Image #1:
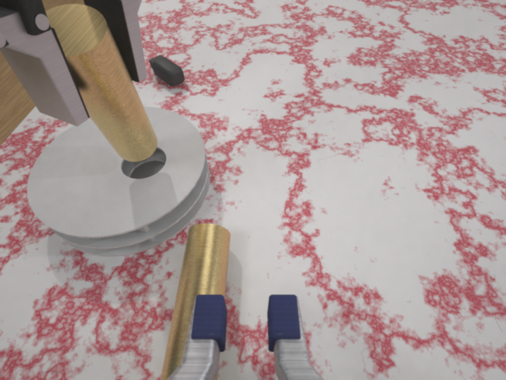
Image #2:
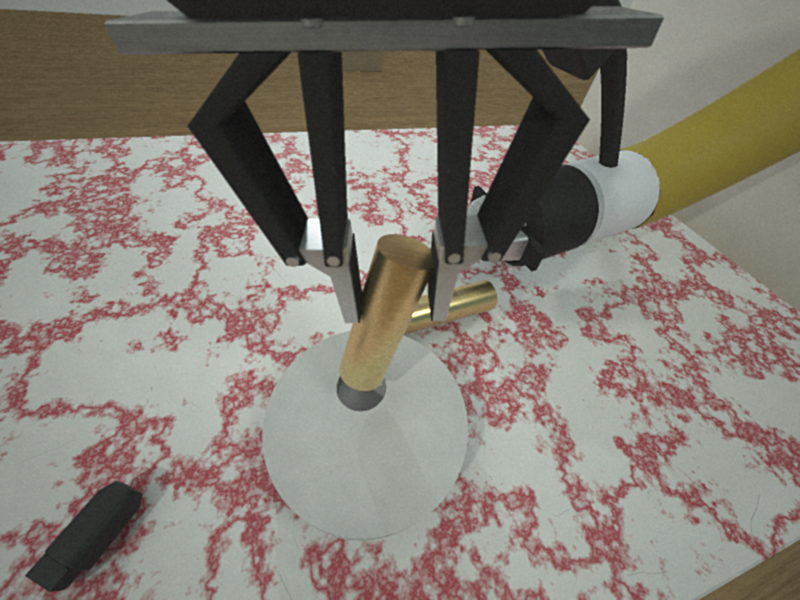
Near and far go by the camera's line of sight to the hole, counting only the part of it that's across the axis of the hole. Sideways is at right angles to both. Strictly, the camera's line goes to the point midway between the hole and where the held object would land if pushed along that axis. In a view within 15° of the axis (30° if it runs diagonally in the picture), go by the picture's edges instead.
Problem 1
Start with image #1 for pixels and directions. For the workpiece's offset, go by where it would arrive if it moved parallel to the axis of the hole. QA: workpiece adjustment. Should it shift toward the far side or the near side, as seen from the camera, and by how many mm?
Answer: Far side, 1.2 mm
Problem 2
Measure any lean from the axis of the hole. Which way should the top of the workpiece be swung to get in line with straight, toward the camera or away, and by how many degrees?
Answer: Away from the camera, 16°
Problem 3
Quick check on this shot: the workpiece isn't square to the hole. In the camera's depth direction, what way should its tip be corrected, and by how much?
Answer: Toward the camera, 16°
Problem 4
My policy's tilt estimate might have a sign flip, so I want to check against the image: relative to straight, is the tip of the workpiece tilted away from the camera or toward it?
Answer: The tip is tilted away from the camera.
